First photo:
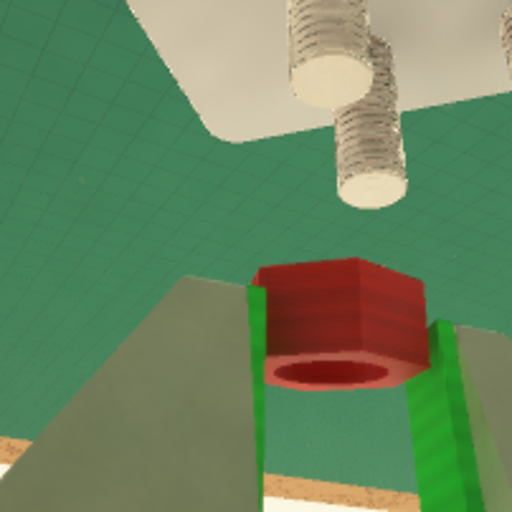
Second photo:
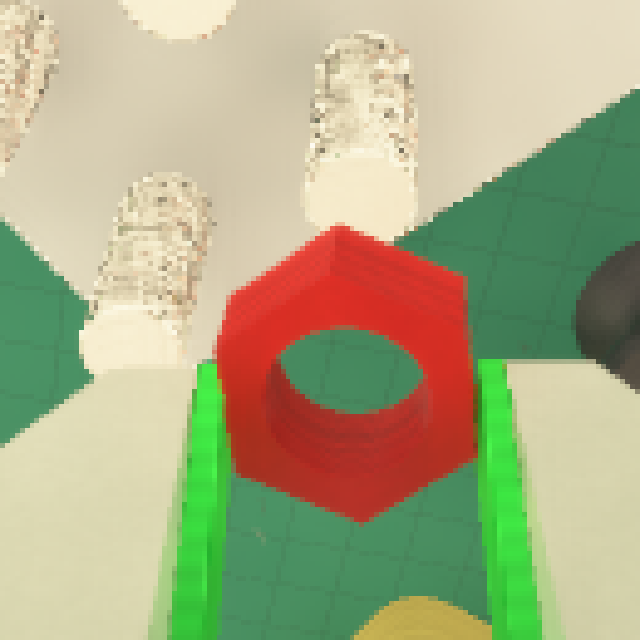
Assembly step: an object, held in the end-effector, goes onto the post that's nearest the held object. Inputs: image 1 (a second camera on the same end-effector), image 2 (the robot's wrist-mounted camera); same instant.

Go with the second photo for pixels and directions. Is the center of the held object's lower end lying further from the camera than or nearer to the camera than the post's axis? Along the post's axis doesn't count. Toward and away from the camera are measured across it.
Nearer

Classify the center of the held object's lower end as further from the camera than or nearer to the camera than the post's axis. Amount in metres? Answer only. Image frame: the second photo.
Nearer, 0.0024 m

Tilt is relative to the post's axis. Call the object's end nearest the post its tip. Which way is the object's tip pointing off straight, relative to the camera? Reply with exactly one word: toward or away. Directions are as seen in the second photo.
away

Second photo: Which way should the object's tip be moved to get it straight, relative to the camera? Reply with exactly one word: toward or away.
toward

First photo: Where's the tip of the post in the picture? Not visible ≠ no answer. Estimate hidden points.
(331, 83)

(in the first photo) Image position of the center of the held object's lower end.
(329, 287)

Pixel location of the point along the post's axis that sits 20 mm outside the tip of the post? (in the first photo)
(337, 232)

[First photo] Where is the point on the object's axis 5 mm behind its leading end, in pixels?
(330, 337)

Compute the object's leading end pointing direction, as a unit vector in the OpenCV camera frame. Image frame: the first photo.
[0.01, -0.90, 0.43]

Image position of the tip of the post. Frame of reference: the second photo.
(360, 202)

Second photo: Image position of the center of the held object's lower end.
(354, 344)

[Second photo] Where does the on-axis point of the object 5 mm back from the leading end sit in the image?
(349, 378)

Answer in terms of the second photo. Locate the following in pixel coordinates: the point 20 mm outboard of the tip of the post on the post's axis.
(355, 333)

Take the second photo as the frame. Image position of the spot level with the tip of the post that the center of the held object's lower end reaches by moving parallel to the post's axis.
(360, 177)

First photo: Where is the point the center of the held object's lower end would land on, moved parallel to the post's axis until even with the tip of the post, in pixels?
(322, 95)
